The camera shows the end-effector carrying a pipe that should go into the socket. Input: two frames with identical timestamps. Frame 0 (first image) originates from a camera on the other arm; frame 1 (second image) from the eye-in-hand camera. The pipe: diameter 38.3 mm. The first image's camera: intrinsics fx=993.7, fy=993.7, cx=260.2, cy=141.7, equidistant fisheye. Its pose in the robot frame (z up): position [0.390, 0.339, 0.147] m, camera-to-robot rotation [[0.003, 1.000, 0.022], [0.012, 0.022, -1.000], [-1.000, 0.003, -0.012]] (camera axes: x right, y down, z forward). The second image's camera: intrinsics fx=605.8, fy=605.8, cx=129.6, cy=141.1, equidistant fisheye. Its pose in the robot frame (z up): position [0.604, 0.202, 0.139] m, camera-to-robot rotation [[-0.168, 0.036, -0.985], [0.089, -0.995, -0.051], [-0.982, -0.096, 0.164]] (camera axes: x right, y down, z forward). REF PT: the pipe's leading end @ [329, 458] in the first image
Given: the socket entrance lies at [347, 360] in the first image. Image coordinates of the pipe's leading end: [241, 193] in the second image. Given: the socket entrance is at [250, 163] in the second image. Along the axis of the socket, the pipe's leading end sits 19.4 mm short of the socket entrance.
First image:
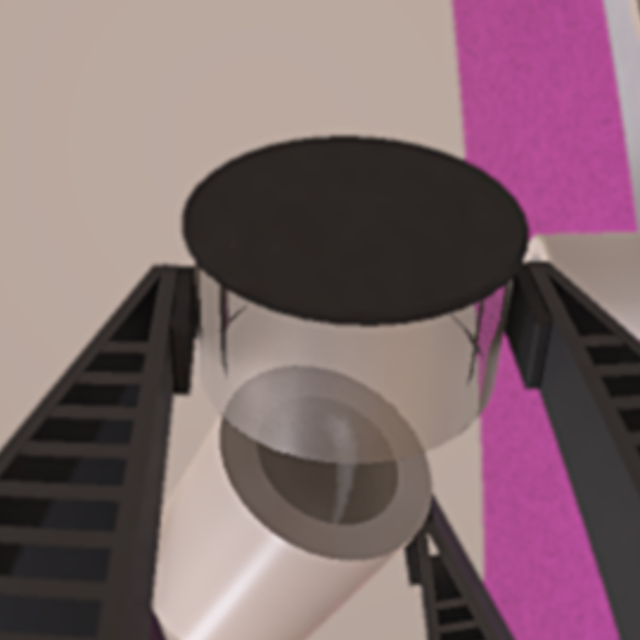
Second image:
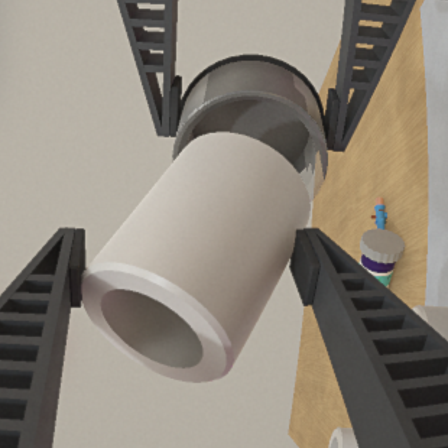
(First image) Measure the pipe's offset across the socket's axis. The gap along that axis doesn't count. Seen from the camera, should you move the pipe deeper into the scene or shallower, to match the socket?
Deeper
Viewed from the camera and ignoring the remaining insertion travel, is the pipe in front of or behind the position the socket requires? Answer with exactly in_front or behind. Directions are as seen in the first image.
in_front
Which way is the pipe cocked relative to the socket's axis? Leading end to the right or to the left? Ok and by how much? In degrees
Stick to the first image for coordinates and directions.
21.7 degrees right
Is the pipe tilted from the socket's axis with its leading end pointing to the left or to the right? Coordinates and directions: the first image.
right
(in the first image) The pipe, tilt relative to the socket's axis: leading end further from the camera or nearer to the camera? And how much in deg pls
9.4 degrees nearer
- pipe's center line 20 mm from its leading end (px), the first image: [284, 514]
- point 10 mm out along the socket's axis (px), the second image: [249, 181]
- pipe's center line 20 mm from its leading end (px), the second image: [208, 244]
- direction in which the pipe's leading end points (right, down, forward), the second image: [0.52, -0.56, 0.65]
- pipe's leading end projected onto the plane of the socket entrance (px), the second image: [243, 157]
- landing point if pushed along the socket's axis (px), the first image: [334, 368]
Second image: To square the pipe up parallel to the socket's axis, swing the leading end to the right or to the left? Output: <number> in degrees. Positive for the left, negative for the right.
21.2
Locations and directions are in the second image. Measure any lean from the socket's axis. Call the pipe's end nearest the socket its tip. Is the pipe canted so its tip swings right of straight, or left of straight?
Right
